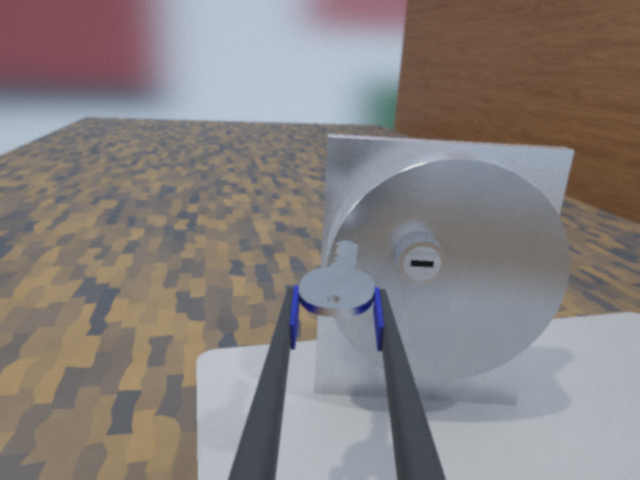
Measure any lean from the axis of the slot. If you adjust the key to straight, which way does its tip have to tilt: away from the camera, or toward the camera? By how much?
Away from the camera, 6 degrees
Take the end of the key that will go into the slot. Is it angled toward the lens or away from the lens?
Toward the lens
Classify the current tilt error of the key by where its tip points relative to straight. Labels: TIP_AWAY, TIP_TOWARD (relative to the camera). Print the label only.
TIP_TOWARD
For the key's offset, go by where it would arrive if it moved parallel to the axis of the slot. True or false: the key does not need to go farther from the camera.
False
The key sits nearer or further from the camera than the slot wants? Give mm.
Nearer, 17.2 mm.
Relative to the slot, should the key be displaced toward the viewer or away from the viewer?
Away from the viewer
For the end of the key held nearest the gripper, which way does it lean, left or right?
left
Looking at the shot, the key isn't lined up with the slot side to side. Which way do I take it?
Right
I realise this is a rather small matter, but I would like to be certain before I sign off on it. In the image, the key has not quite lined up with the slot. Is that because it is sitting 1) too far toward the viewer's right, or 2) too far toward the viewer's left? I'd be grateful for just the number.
2
